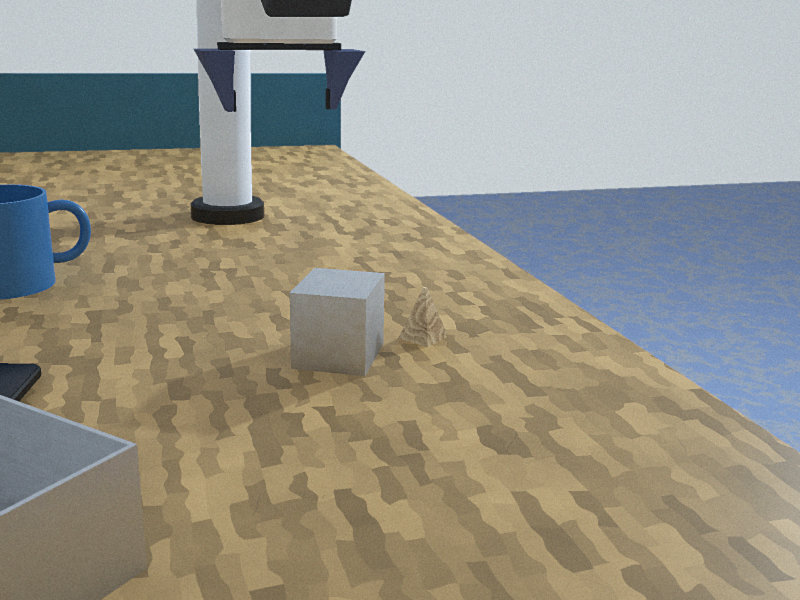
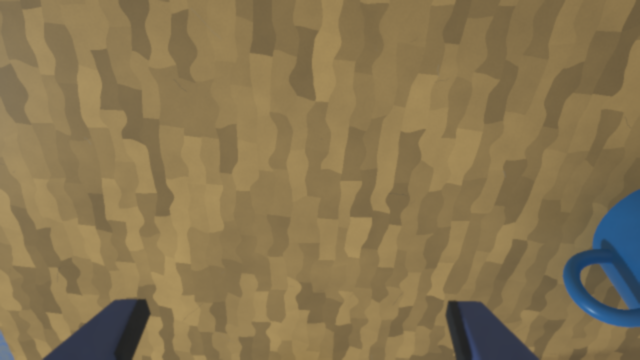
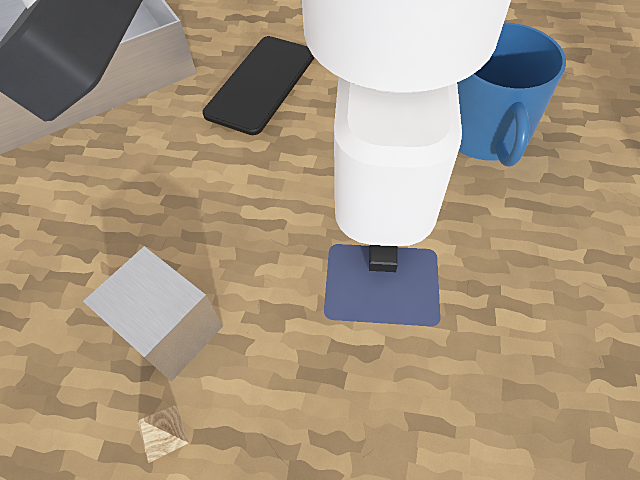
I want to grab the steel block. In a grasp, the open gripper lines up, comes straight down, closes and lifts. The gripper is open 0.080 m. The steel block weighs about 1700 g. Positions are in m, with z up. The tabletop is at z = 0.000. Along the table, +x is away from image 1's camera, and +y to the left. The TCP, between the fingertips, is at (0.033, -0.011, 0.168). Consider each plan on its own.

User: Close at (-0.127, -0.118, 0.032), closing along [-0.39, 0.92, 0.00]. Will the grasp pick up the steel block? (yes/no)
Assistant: no

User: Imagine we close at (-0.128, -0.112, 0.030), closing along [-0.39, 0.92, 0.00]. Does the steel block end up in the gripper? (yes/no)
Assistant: no
